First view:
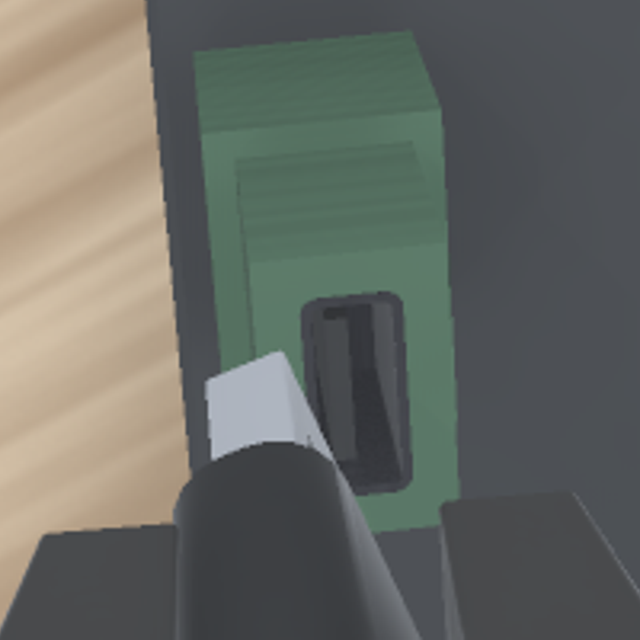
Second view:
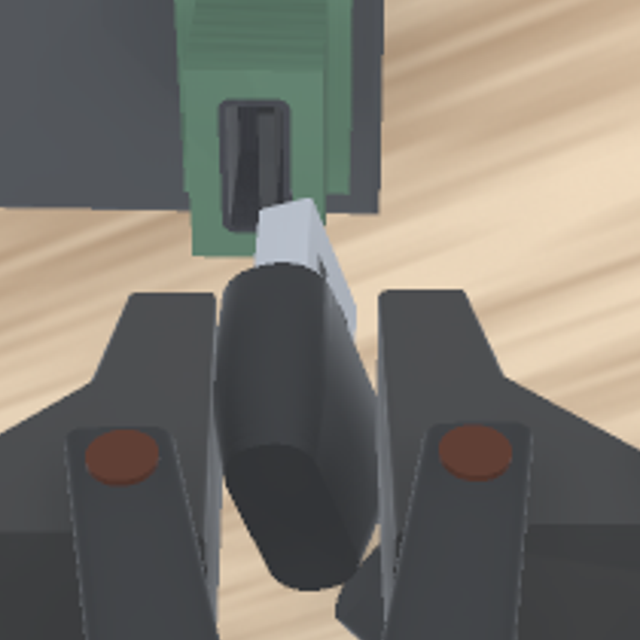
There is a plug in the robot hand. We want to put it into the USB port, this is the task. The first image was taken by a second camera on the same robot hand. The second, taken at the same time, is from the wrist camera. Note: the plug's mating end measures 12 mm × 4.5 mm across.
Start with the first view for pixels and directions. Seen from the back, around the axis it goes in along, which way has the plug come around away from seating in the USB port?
Counterclockwise
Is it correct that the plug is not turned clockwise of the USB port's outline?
Yes
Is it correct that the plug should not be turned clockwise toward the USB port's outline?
No
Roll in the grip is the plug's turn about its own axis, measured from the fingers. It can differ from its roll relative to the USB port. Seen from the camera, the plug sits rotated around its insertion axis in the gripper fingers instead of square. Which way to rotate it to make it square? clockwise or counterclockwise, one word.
clockwise
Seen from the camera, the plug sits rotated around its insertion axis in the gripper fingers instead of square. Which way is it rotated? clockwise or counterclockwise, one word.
counterclockwise
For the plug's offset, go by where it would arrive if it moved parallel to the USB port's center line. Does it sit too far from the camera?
No.
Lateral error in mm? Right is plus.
-4.5 mm
